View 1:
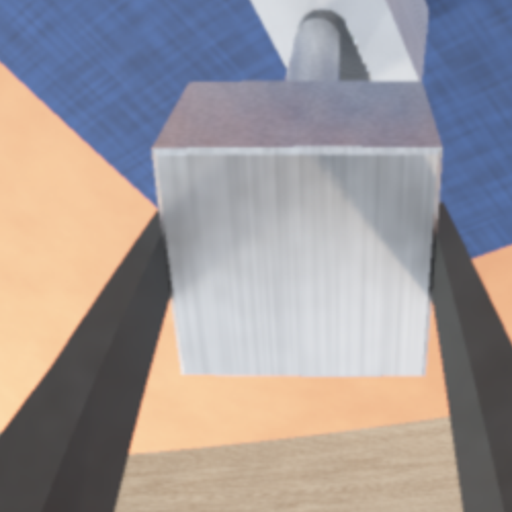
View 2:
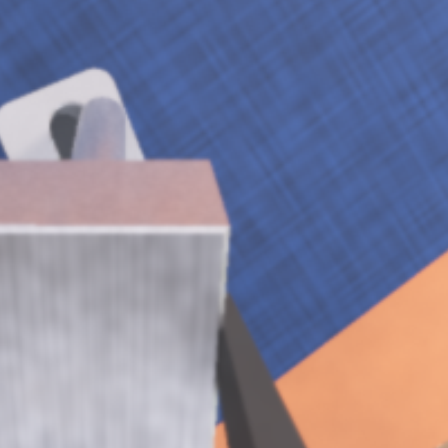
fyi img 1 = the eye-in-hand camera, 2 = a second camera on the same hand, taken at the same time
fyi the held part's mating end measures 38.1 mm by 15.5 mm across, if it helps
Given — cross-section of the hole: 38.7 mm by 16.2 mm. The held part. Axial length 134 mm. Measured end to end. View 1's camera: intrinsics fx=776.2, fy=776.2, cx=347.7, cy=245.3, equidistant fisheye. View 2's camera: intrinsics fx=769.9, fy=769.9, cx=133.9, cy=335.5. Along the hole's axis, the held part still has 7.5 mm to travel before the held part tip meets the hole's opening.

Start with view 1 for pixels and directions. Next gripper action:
Tilt the held part's back end 3° left and 19° to the far side, pivoting on its tip. Turn it 21° counterclockwise, as seen from its back end. Move the held part 5 mm right and 3 mm to the near side. Then guide it straight in.
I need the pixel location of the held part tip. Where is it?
[317, 70]
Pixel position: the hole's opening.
[336, 55]
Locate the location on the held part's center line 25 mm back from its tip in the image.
[315, 93]
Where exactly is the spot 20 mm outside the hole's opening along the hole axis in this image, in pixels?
[327, 88]
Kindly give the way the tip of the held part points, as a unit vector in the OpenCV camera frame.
[-0.01, -0.50, 0.87]
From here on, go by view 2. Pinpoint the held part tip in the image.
[103, 152]
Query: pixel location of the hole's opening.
[85, 158]
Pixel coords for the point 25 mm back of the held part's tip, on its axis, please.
[101, 175]
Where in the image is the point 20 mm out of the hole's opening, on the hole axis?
[90, 157]
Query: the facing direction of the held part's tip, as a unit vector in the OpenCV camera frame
[-0.01, -0.50, 0.87]
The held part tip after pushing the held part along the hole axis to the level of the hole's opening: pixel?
[100, 153]
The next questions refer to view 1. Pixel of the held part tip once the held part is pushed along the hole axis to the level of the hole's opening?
[320, 58]
